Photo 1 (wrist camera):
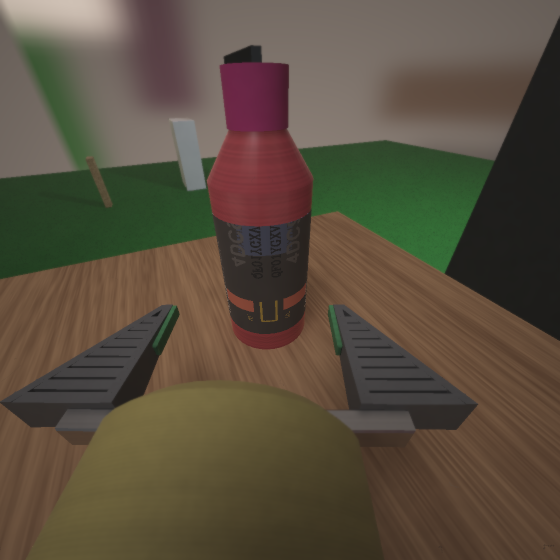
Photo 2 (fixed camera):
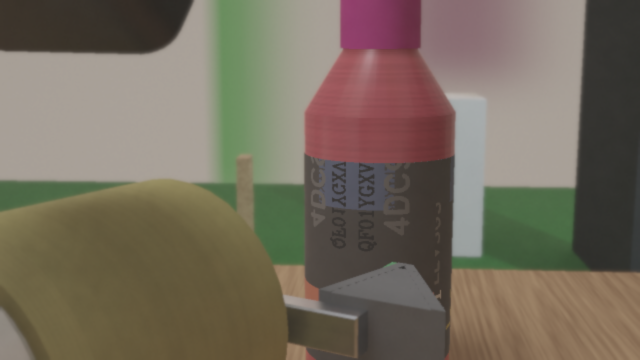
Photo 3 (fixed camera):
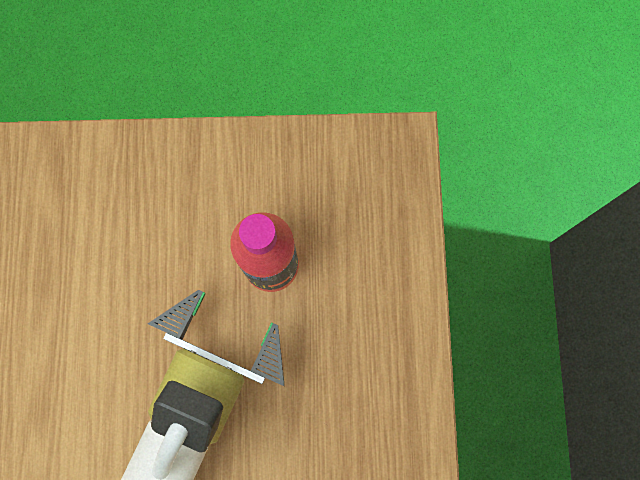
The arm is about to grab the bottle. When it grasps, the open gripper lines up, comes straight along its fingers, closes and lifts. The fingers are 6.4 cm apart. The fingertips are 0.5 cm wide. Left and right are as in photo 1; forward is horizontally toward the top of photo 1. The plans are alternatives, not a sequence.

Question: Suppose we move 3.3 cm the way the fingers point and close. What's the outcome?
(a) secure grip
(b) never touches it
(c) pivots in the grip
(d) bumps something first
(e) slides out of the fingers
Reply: e

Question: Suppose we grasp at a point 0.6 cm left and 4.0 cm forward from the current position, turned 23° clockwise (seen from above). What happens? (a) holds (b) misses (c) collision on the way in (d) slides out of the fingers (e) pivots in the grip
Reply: d
